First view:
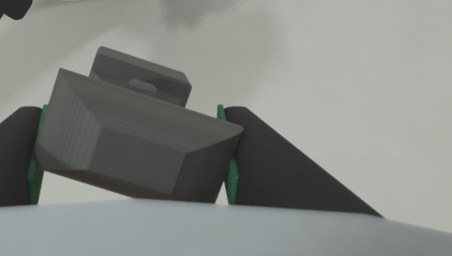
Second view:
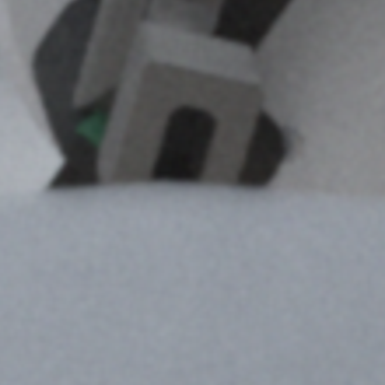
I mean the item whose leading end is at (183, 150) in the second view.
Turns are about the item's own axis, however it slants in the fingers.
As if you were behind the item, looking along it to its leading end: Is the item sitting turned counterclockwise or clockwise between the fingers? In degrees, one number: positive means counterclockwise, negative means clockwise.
-18
